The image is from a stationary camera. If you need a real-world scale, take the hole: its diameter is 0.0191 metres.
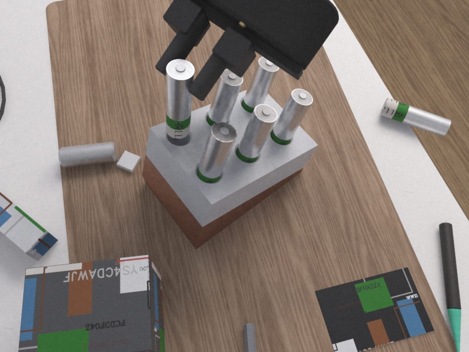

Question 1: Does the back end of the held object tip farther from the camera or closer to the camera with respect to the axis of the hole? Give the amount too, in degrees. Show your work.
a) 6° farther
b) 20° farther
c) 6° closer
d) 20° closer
If it were straight, the held object would be seen about 42° from end-on
It's seen about 36° from end-on
Its back end leans 42 - 36 = 6° closer to the camera, so its tip points farther from the camera
Final answer: c
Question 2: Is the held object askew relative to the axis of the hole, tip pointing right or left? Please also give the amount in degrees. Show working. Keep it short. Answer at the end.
Tip at (177, 129)
50 mm back along its center line: (179, 85)
If it were straight, that would be at (189, 81)
The difference has a component of 8.4 px left
At about 1.5 px/mm, that's 8.4 / 1.5 = 5.6 mm
Its back end leans asin(5.6 / 50) = 6° that way, so its tip points right
Final answer: 6° right
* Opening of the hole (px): (178, 135)
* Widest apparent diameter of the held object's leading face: 24 px
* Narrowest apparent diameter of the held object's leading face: 19 px
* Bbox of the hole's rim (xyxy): [166, 126, 190, 144]
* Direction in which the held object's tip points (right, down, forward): [-0.14, 0.50, 0.85]
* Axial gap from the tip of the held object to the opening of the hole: 10.1 mm
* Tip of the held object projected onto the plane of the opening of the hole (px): (175, 137)
